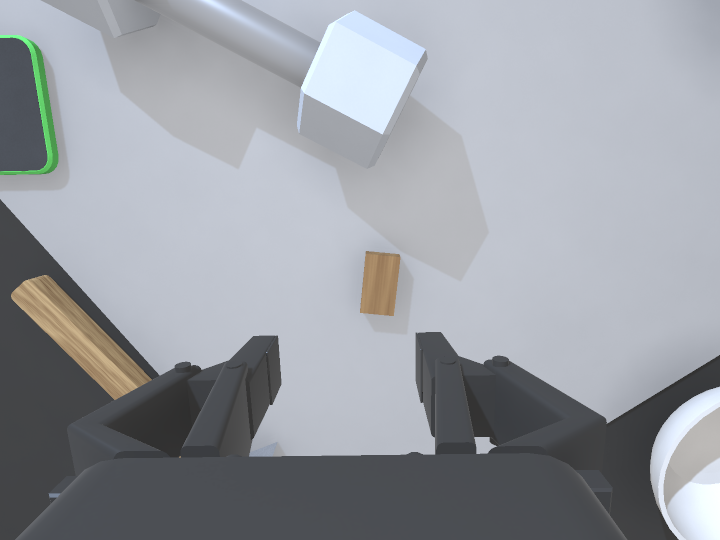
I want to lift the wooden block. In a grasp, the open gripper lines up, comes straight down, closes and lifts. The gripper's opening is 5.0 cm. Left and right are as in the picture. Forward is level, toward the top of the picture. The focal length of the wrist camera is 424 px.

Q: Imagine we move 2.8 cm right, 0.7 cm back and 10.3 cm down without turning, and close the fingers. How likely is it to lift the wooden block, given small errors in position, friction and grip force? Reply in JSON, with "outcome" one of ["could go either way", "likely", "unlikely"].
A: {"outcome": "unlikely"}
